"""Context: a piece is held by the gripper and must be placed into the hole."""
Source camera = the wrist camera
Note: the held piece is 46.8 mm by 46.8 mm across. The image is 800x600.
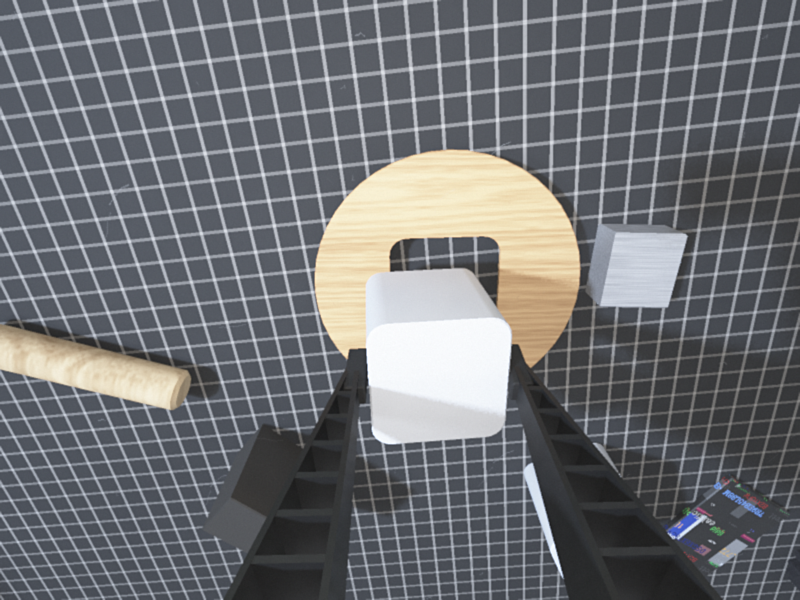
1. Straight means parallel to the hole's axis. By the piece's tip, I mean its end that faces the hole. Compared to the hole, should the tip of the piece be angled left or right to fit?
Right.
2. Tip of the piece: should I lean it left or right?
Right.
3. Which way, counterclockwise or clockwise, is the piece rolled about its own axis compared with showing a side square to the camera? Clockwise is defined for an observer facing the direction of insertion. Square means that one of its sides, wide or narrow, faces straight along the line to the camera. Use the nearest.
Clockwise
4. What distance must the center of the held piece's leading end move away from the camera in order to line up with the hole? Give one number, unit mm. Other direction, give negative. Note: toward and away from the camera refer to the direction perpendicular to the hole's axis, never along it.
-7.6
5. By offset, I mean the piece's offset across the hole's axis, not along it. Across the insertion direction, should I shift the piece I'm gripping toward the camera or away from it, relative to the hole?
I should shift it toward the camera.
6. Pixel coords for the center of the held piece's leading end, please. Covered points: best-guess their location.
[421, 320]
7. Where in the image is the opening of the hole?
[444, 289]
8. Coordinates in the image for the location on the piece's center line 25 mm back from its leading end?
[429, 348]
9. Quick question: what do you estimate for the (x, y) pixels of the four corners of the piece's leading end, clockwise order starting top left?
[366, 274], [475, 268], [471, 362], [372, 369]
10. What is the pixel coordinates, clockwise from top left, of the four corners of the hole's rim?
[388, 238], [501, 235], [495, 336], [392, 339]
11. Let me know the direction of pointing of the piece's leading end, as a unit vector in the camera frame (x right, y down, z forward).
[-0.08, -0.38, 0.92]
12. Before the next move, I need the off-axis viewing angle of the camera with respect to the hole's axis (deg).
22
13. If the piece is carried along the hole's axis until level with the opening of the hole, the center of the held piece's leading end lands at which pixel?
[420, 309]
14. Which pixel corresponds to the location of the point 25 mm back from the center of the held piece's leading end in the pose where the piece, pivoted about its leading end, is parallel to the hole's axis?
[424, 348]
